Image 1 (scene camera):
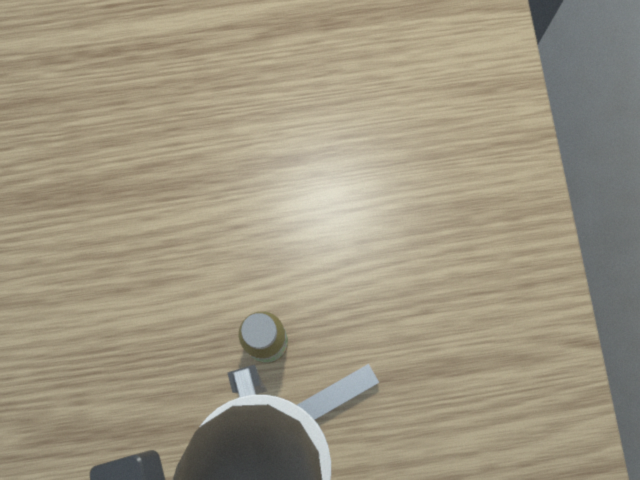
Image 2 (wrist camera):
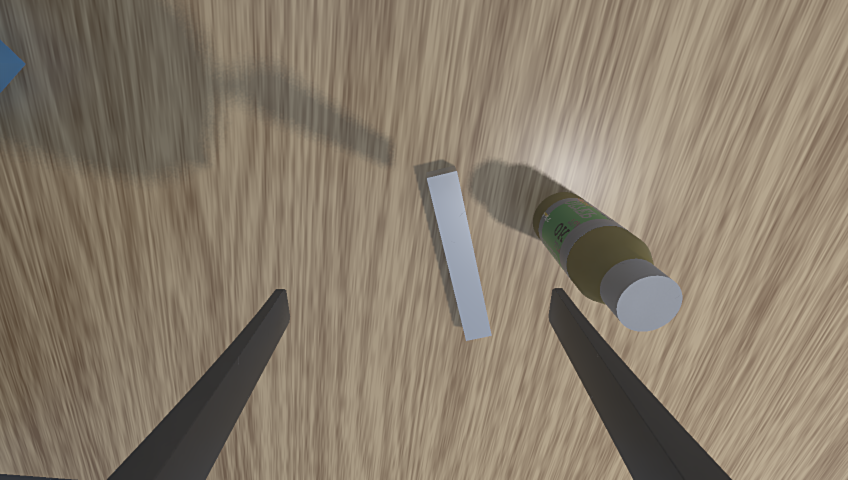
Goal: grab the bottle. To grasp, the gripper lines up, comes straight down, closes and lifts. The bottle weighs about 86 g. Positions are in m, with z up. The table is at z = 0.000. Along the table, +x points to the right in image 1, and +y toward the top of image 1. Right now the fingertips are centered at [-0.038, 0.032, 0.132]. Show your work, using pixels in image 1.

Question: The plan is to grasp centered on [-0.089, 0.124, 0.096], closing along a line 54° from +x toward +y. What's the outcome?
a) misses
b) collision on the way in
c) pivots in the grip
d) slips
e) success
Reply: Open fingertips: [182, 388] and [252, 293]
Their height above the table: 0.096 m
Way in: clear.
Between the pads: nothing. They close 0.003 m to the side of it.
Answer: a
